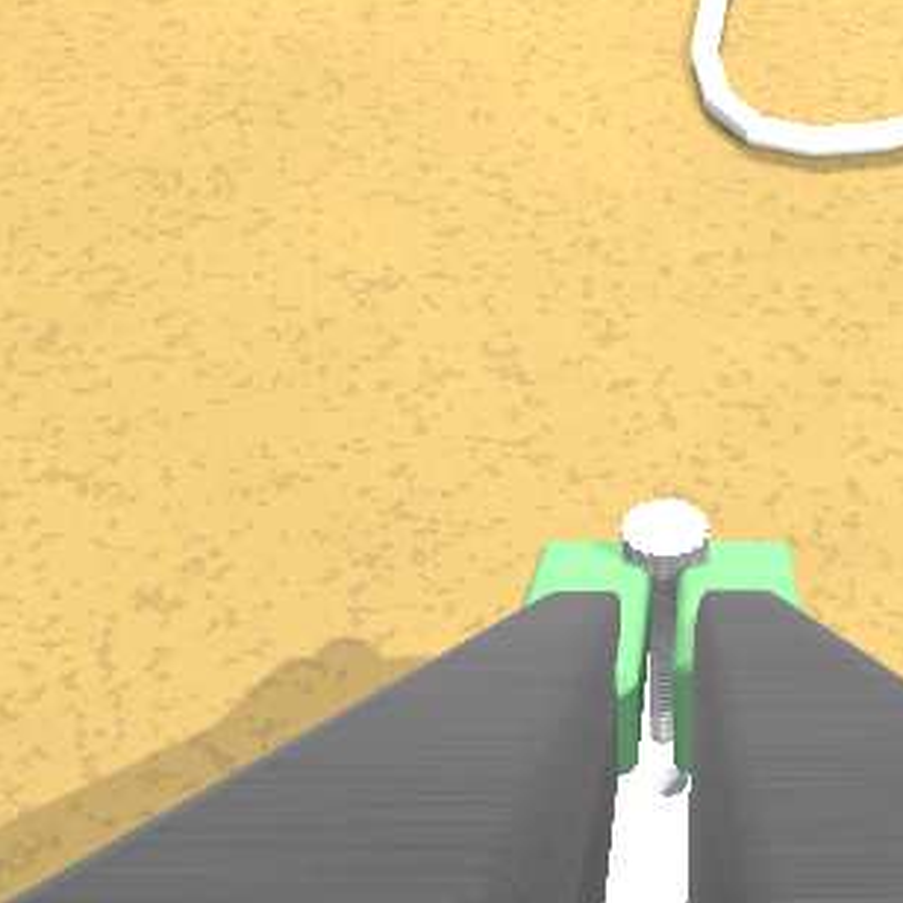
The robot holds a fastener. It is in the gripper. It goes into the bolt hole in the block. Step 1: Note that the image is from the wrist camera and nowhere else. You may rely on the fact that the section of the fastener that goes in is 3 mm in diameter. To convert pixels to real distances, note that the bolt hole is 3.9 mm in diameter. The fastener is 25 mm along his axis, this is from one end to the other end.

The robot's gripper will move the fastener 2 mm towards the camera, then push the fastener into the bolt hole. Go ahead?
Not yet. That move goes the wrong way. Move the fastener 2 mm away from the camera. Then slide it straight in.
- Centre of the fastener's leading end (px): (665, 734)
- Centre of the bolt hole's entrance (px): (668, 781)
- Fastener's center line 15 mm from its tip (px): (665, 617)
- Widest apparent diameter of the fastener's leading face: 31 px
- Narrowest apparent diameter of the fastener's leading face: 24 px
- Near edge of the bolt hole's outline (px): (668, 796)
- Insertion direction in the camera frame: [-0.01, 0.74, 0.67]
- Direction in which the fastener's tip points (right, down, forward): [-0.02, 0.75, 0.66]
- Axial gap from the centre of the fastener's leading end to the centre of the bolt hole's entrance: 9 mm
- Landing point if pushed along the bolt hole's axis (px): (666, 794)
